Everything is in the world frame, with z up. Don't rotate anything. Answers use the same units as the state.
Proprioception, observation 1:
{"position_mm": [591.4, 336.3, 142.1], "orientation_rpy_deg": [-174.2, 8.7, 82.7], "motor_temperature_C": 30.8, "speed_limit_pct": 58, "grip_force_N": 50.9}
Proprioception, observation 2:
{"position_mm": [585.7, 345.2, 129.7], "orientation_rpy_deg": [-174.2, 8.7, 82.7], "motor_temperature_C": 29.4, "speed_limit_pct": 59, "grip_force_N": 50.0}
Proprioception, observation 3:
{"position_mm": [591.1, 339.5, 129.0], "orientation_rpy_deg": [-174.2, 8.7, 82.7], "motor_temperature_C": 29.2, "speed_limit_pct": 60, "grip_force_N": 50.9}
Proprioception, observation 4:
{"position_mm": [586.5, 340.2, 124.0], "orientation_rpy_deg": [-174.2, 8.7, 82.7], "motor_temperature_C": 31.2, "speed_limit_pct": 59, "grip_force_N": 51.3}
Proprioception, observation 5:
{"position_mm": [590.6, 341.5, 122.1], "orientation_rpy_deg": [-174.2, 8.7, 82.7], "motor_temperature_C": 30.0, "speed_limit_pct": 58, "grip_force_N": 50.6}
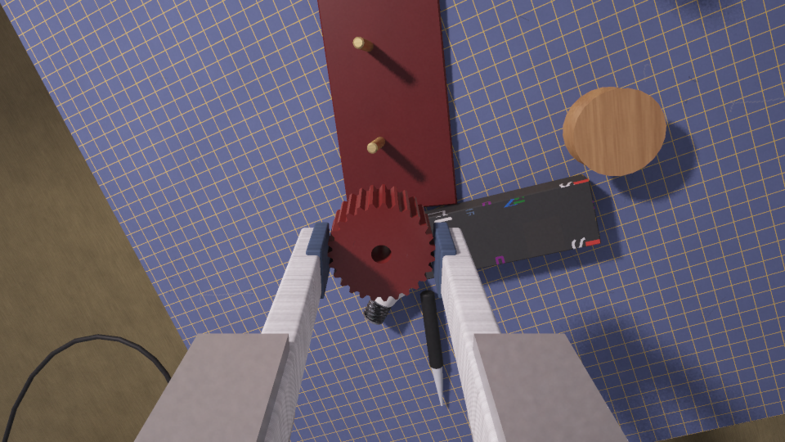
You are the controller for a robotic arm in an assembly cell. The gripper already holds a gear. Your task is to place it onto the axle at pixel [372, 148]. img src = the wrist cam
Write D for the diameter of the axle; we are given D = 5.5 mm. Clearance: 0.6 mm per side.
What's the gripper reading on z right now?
122.1

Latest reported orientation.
[-174.2, 8.7, 82.7]

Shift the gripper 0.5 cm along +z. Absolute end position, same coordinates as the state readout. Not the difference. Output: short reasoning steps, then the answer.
Now at [590.6, 341.5, 122.1]
Move by [0.0, 0.0, 5.0]
x: 590.6 + 0.0 = 590.6
y: 341.5 + 0.0 = 341.5
z: 122.1 + 5.0 = 127.1
Answer: [590.6, 341.5, 127.1]
